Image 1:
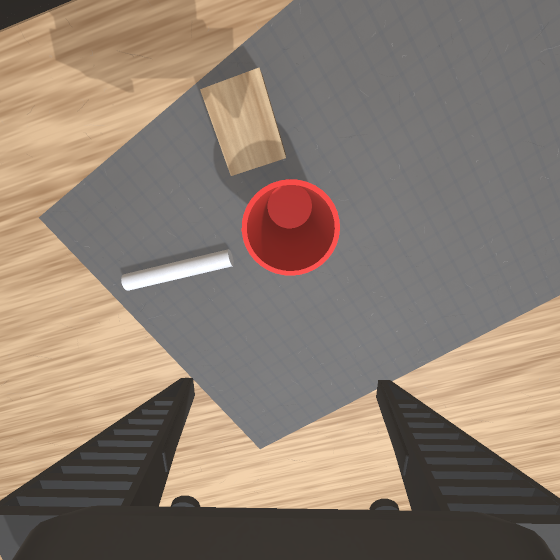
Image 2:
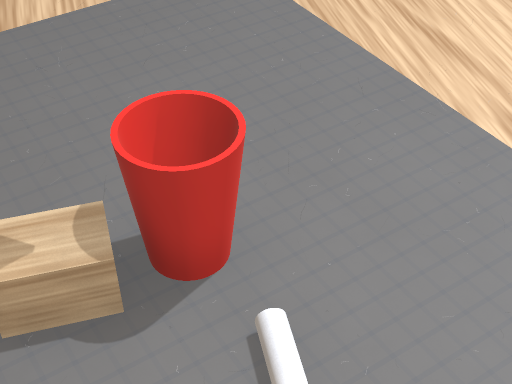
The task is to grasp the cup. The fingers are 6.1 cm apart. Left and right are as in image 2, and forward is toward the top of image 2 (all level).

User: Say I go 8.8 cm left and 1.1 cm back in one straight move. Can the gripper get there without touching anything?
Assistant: Yes
